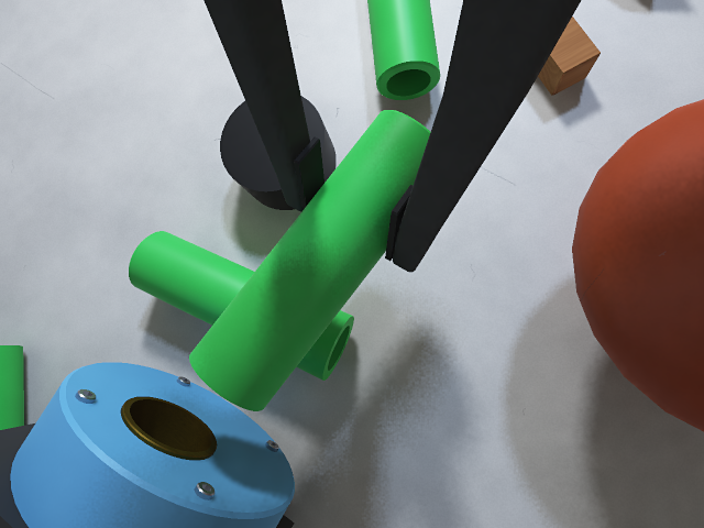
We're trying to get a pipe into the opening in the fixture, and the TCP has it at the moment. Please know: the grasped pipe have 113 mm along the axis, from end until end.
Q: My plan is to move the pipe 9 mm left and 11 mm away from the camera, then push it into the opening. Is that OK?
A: Not yet. Tilt the pipe's tail end 7 deg left and 3 deg away from the camera, pivoting on its tip. Then make that move, and guide it straight in.

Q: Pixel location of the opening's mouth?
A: (172, 424)

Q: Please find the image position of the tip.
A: (228, 379)

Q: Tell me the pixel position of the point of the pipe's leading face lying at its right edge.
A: (265, 406)

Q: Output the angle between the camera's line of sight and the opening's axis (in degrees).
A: 67 deg

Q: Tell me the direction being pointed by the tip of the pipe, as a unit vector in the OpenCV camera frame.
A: [-0.61, 0.79, -0.04]

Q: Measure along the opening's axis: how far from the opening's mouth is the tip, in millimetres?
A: 28 mm

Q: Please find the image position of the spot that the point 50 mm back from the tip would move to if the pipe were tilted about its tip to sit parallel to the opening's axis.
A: (299, 263)

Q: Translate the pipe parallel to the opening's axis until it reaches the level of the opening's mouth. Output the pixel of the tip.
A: (187, 447)

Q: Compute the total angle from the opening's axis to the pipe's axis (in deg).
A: 7 deg
